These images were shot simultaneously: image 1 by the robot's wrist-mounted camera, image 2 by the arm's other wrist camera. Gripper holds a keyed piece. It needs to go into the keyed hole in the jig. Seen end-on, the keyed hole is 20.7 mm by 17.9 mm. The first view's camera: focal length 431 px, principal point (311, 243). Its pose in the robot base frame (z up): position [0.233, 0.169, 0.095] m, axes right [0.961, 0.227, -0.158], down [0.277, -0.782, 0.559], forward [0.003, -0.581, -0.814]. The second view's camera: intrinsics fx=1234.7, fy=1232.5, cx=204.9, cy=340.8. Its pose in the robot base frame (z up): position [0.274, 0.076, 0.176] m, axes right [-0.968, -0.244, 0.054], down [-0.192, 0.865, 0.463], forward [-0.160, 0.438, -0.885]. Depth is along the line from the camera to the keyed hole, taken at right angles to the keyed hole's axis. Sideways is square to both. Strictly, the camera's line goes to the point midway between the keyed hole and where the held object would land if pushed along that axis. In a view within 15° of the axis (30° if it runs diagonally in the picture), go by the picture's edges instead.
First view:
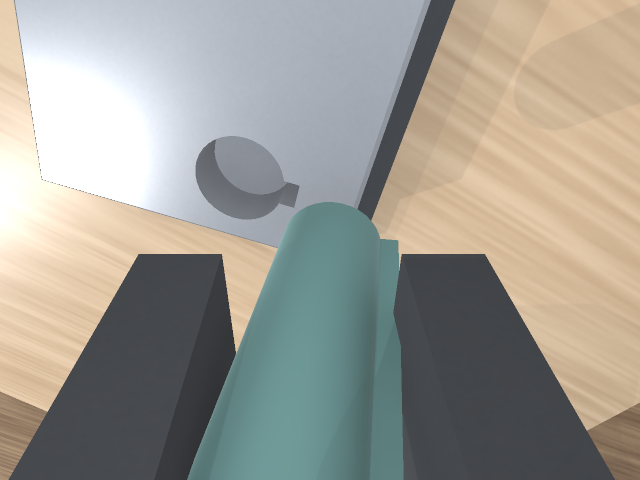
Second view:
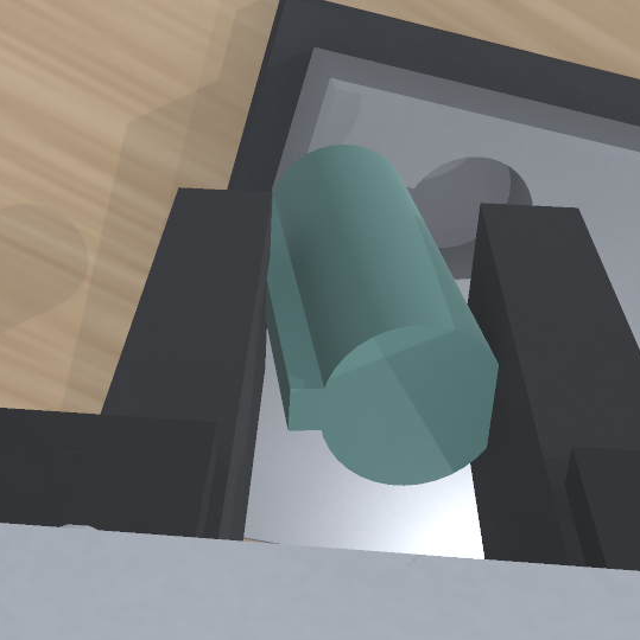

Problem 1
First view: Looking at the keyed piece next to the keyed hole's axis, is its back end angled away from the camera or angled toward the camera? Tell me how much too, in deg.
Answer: toward, 1°
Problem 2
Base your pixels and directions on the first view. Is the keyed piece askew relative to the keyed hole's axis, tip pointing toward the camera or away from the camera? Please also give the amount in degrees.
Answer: away, 1°
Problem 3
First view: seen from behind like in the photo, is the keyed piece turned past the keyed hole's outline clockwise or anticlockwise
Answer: anticlockwise
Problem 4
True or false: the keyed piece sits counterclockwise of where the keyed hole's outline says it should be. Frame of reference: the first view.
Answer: True.
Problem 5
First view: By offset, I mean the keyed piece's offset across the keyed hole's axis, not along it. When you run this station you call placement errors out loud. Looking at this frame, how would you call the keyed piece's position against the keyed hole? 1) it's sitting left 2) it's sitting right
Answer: 2
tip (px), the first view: (331, 245)
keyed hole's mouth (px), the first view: (239, 180)
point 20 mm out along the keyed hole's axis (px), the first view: (201, 235)
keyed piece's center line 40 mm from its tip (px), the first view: (285, 464)
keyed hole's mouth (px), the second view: (467, 219)
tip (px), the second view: (338, 210)
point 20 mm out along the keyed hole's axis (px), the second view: (507, 281)
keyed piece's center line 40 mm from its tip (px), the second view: (398, 369)
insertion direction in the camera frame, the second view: [-0.05, -0.46, 0.88]
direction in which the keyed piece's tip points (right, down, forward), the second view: [-0.05, -0.48, 0.88]
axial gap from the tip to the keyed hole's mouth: 11.0 mm
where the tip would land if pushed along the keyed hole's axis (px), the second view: (326, 179)
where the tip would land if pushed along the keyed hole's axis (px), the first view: (338, 214)
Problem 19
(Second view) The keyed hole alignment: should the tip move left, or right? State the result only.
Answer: right
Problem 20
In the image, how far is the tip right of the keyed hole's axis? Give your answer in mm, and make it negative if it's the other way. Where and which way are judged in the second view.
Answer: -14.0
